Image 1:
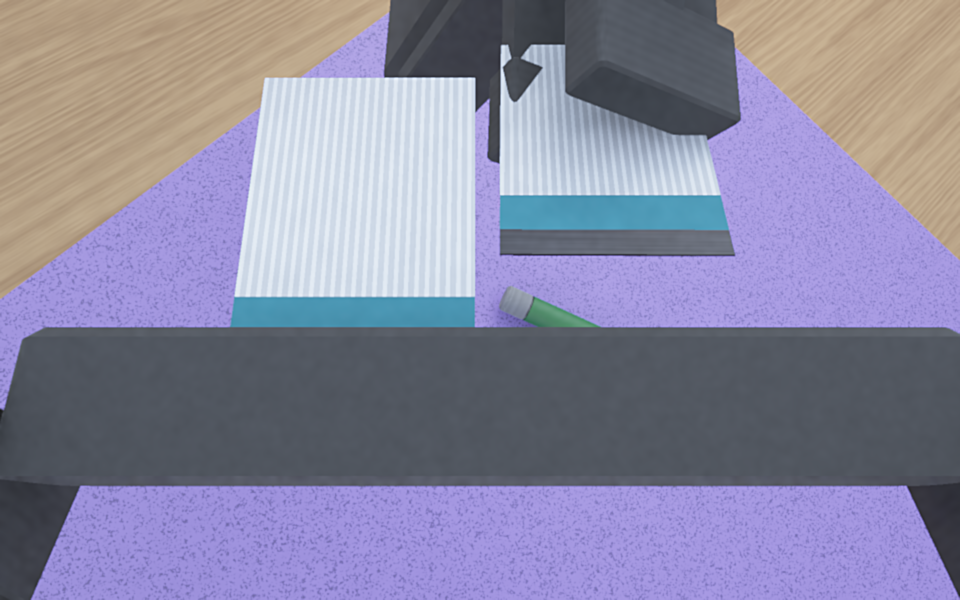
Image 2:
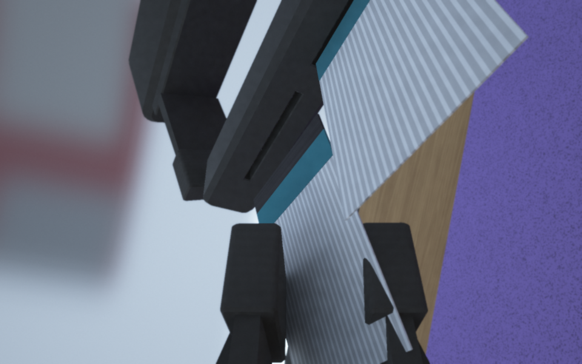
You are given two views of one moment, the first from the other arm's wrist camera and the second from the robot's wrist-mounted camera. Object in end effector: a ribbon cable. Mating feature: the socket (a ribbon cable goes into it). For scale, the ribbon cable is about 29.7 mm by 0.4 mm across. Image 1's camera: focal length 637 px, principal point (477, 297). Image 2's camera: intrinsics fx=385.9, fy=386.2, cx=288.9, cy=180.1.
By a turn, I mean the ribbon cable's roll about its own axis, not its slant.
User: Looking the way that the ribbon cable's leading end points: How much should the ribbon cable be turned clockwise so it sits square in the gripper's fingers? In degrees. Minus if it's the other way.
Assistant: -32

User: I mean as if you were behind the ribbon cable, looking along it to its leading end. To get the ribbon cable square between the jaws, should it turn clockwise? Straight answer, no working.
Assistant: No

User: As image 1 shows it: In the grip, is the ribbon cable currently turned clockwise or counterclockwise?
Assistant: Counterclockwise

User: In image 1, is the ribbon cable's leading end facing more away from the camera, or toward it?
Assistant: Toward

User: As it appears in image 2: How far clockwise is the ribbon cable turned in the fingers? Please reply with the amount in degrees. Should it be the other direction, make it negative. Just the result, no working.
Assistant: 32

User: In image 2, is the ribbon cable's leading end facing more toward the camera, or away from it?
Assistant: Away
